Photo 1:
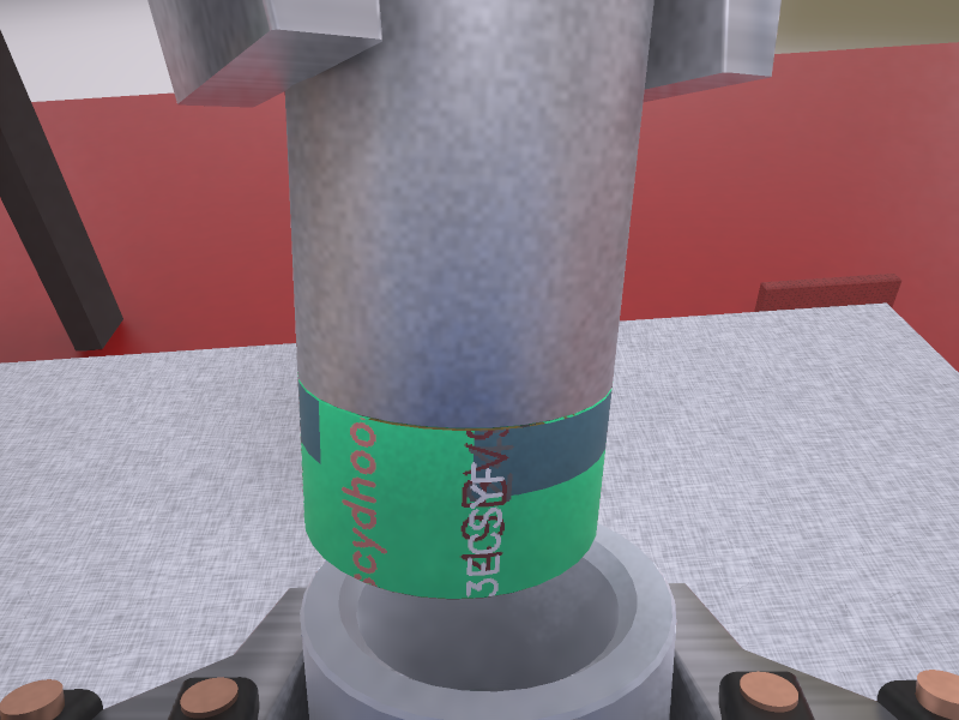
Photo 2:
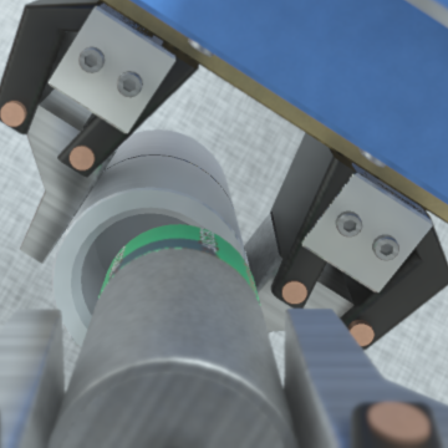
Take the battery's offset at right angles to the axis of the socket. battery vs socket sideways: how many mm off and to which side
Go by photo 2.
5 mm, right

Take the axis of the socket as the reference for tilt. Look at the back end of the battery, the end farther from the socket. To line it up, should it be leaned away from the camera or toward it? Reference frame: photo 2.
Away

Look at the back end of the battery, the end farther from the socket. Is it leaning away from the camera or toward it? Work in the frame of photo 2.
Toward it

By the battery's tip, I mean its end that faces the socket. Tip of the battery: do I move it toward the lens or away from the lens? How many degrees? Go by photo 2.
Toward the lens, 4°

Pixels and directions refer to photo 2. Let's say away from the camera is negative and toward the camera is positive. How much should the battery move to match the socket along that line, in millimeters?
-2 mm

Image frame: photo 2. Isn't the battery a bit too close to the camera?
Yes
